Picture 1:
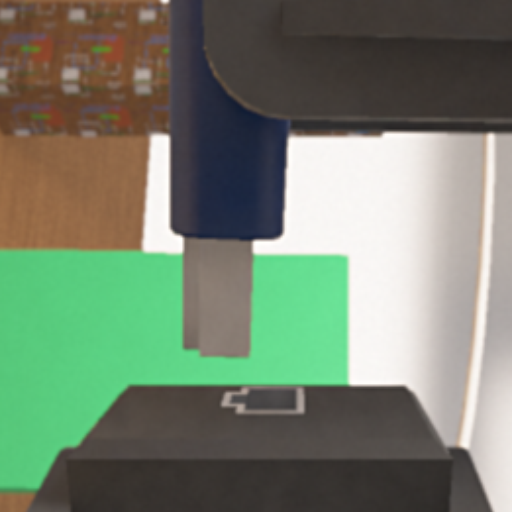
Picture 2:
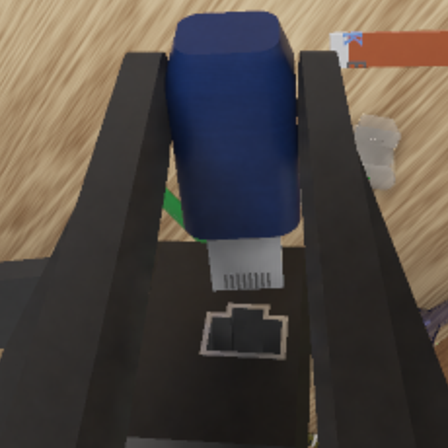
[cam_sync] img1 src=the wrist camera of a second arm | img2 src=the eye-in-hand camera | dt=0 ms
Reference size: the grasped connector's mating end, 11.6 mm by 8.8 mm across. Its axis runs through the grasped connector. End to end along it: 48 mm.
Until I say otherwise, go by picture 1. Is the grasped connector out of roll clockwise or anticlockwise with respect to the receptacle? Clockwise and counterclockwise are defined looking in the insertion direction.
Anticlockwise

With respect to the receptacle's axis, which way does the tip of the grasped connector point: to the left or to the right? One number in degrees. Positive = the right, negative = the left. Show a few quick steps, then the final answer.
Tip at (224,347)
20 mm back along its center line: (227,191)
If it were straight, that would be at (220,190)
The difference has a component of 7.8 px to the right
At about 7.94 px/mm, that's 7.8 / 7.94 = 1.0 mm
Its rear end leans asin(1.0 / 20) = 3° that way, so its tip points to the left
Answer: -3

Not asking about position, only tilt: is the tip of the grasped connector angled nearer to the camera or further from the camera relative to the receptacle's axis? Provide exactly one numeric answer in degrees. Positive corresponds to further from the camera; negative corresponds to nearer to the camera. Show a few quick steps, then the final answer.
If it were straight, the grasped connector would be seen about 79° from end-on
It's seen about 76° from end-on
Its rear end leans 79 - 76 = 3° nearer to the camera, so its tip points further from the camera
Answer: 3
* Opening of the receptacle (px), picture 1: (271,399)
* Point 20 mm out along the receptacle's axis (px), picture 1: (270,250)
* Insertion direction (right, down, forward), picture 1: [0.00, 0.95, 0.32]
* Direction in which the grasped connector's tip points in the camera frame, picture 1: [-0.05, 0.93, 0.36]
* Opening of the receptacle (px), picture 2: (245,335)
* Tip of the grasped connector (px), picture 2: (248,274)
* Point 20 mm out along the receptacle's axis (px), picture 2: (243,243)
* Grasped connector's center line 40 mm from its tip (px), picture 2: (231,78)
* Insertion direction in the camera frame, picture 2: [0.00, 0.88, 0.48]
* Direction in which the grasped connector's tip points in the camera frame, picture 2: [0.04, 0.85, 0.52]
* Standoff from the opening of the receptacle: 7.3 mm
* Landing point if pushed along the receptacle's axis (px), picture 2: (248,306)
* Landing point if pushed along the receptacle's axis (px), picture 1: (226,399)
